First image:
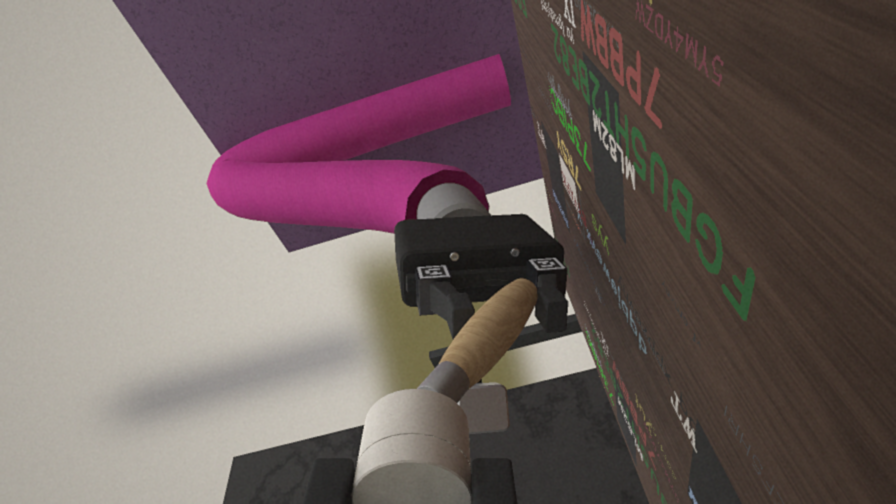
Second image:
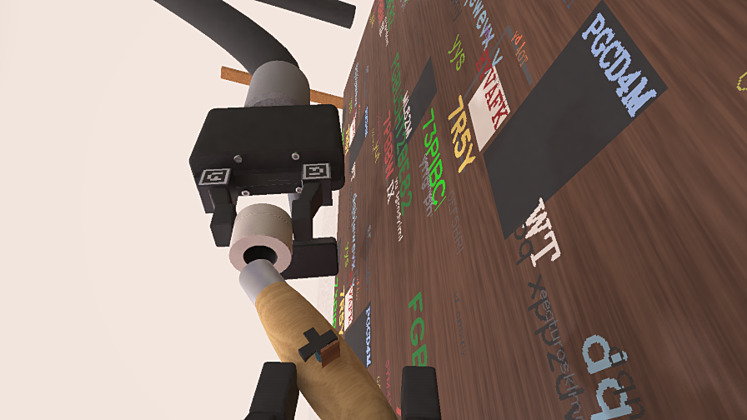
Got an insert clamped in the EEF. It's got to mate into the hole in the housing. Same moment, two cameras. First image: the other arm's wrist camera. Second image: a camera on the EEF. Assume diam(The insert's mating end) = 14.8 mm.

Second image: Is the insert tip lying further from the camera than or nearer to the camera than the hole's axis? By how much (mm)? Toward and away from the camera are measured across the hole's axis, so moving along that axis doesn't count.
Nearer, 20 mm

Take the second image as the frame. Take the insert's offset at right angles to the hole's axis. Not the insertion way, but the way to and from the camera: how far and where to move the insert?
20 mm farther from the camera

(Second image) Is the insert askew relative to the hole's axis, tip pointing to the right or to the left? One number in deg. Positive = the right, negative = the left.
-30

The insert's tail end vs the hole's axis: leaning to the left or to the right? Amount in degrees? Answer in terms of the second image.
Right, 30 degrees
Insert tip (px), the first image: [431, 402]
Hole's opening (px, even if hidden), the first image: [416, 426]
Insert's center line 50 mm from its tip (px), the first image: [492, 329]
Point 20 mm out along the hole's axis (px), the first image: [420, 378]
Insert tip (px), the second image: [255, 273]
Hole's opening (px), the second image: [260, 257]
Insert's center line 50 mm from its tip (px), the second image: [321, 362]
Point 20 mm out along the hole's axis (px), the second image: [256, 288]
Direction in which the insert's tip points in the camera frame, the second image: [-0.62, -0.51, 0.60]
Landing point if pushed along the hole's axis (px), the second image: [261, 227]
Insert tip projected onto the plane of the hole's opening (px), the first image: [429, 469]

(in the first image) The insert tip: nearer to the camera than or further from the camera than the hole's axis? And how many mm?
Further, 19 mm

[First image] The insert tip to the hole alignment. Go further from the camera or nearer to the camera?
Nearer
